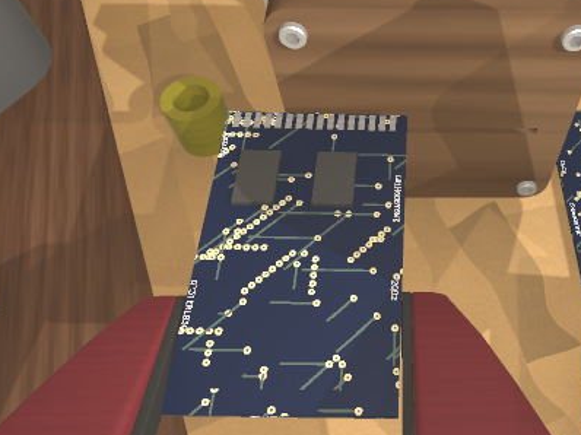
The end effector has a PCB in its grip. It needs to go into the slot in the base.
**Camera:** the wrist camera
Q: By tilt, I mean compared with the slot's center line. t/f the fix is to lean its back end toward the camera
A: true
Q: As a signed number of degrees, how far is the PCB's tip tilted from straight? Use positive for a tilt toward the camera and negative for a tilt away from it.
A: +2°
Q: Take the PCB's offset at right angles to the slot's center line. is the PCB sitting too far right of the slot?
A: no
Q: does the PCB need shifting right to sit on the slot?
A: yes
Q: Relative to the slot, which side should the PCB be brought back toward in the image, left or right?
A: Right
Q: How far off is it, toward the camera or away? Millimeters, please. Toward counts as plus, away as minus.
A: +13.2 mm
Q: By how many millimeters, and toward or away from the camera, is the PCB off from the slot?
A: 13.2 mm toward the camera.
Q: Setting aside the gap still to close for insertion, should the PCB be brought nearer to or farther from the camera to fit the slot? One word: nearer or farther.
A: farther
